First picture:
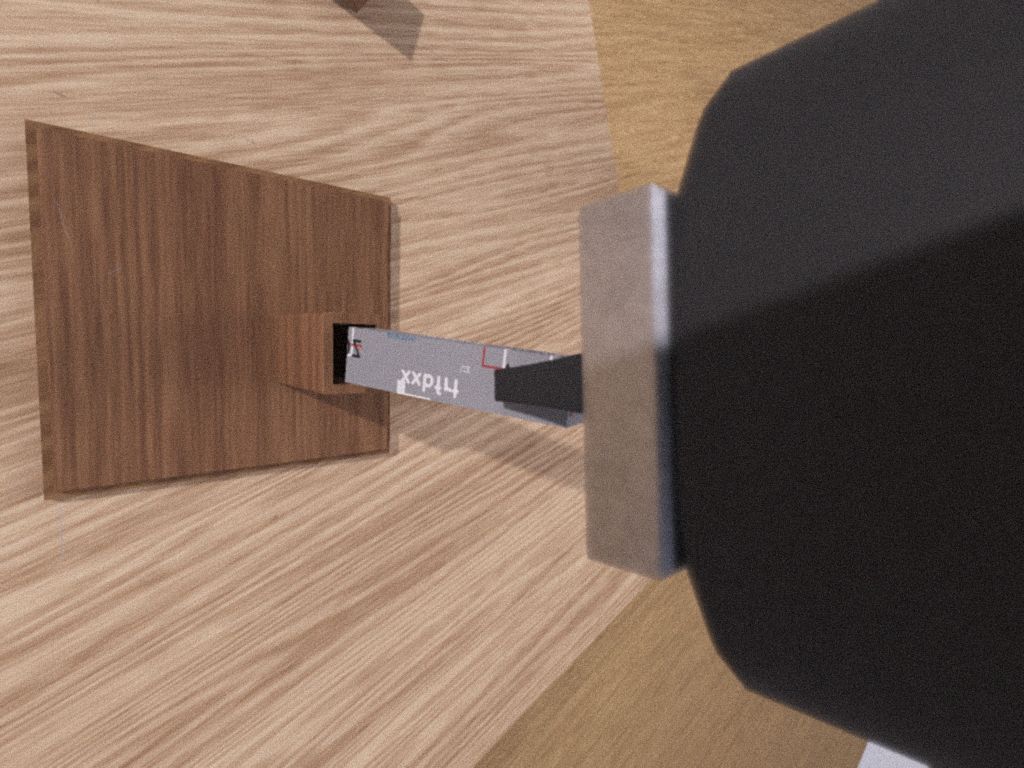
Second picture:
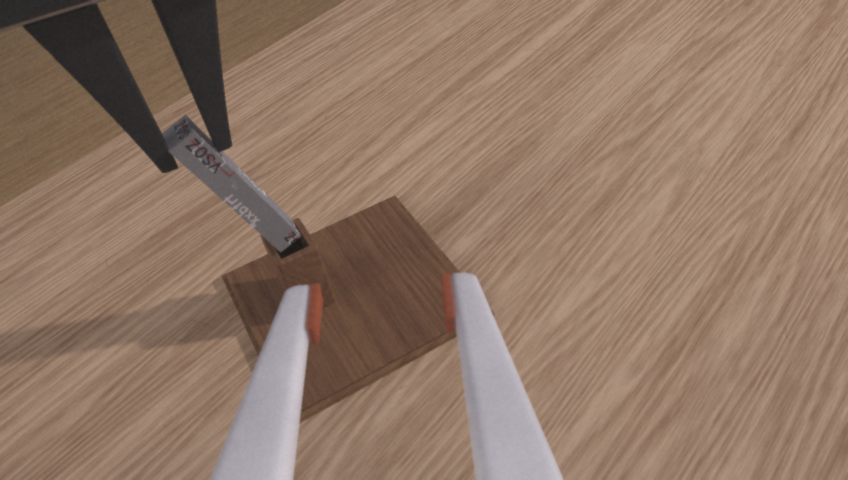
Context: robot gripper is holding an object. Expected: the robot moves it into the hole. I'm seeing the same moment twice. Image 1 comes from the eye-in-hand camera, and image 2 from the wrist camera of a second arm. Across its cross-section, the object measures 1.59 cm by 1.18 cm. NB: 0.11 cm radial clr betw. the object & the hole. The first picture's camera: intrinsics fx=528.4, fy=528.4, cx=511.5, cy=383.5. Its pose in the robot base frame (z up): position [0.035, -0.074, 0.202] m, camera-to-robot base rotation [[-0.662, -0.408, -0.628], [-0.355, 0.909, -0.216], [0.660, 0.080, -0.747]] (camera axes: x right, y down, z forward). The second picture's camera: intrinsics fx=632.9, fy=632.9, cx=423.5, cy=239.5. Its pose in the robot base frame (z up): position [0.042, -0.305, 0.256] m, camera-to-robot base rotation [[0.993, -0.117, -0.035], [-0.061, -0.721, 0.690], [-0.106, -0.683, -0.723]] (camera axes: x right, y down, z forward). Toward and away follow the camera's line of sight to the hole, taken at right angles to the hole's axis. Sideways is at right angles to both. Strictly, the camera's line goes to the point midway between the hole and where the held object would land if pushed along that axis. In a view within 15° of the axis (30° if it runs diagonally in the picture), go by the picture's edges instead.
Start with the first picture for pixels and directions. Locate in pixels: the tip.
(361, 354)
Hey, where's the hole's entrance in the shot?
(355, 354)
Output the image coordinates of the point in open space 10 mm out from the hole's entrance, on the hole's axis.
(370, 355)
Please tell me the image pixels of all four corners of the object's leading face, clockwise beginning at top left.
(348, 327), (377, 328), (373, 380), (344, 382)
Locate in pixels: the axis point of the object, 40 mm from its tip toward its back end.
(474, 374)
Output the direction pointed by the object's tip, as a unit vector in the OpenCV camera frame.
[-0.87, -0.15, 0.47]
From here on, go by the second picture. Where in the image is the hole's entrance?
(288, 240)
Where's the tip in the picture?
(285, 234)
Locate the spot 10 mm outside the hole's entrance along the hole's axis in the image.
(282, 225)
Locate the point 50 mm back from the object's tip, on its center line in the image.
(212, 165)
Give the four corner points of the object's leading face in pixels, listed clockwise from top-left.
(270, 233), (290, 217), (301, 236), (280, 252)
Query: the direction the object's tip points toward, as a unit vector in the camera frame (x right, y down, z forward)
[0.44, 0.55, 0.71]
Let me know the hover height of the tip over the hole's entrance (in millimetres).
4.0 mm
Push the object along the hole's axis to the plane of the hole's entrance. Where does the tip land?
(288, 240)
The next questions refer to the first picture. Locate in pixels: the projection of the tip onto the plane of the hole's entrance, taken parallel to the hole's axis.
(355, 354)
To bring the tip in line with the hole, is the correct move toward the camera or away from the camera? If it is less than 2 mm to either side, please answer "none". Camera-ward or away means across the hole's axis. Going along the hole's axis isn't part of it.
none
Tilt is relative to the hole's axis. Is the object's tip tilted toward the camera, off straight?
Yes.
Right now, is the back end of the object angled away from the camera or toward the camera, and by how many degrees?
Away from the camera, 20 degrees
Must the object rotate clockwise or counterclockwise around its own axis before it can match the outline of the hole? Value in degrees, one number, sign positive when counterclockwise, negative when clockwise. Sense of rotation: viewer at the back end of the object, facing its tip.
1
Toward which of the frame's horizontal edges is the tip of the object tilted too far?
Toward the top edge
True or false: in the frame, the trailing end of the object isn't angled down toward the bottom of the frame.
False
